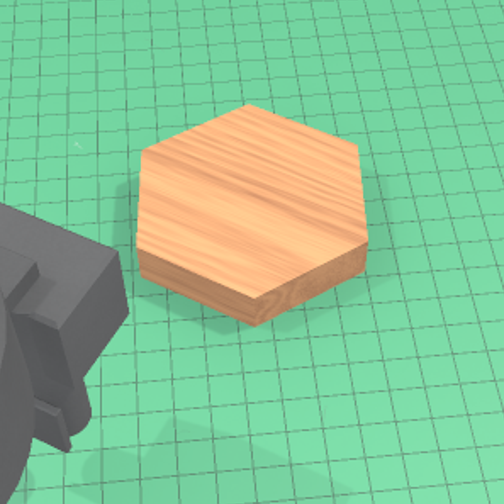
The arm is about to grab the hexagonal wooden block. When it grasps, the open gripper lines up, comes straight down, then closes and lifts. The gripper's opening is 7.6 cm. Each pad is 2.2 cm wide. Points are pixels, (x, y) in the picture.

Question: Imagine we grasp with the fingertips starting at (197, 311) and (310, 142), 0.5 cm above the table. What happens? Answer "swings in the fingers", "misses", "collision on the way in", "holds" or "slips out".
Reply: holds
